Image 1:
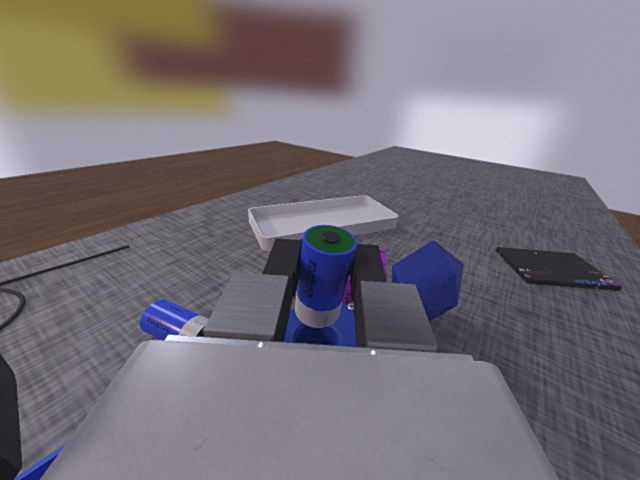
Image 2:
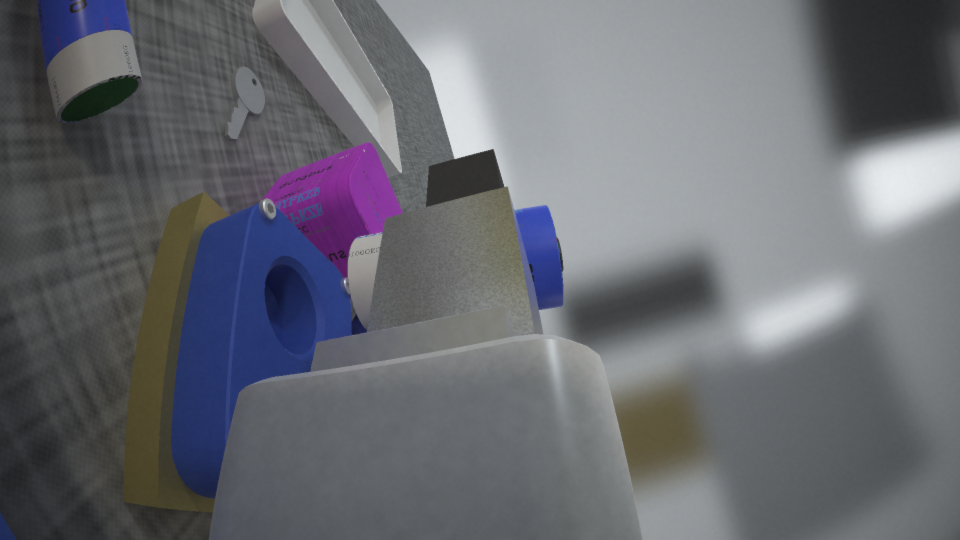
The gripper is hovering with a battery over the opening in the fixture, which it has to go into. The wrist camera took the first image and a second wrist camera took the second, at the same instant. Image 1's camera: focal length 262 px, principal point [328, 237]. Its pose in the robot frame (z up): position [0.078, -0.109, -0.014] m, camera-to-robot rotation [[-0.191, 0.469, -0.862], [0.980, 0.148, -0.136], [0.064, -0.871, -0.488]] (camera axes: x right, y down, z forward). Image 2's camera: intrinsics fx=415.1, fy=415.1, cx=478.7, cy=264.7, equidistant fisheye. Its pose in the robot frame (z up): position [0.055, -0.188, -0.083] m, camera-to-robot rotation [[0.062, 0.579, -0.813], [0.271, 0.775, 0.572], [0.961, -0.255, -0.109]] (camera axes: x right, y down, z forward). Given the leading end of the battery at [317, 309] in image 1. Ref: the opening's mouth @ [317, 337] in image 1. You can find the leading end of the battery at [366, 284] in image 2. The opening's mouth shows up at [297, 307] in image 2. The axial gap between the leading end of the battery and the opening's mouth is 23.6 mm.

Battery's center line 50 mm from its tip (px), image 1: [330, 238]
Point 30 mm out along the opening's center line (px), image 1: [320, 301]
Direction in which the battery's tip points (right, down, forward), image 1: [-0.15, 0.83, 0.54]
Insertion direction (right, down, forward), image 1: [-0.06, 0.87, 0.49]
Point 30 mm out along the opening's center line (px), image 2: [390, 282]
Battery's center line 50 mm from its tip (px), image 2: [555, 255]
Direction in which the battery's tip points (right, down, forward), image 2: [-0.98, 0.15, 0.09]
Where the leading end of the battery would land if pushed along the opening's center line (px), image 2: [295, 304]
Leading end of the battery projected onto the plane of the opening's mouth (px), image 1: [315, 337]
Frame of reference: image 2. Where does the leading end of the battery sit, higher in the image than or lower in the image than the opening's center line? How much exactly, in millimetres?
Higher, 1.0 mm
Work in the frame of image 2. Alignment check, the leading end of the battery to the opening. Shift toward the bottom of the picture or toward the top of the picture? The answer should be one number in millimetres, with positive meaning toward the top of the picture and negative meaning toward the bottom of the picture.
-1.0
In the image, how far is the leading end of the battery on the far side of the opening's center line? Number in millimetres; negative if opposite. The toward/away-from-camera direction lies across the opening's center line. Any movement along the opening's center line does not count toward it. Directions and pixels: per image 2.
-0.8
